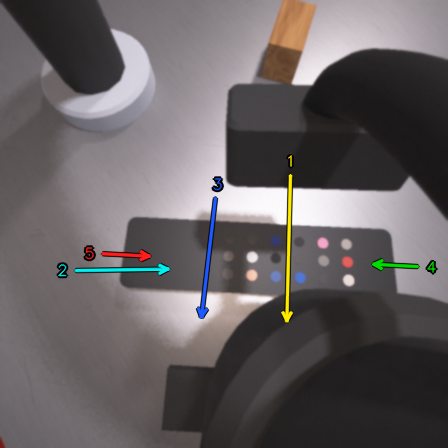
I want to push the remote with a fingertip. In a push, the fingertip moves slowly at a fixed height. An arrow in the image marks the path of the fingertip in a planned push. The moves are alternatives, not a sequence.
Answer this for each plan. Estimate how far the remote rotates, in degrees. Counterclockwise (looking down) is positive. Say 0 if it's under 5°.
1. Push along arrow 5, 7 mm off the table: 0
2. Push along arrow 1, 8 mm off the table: -41
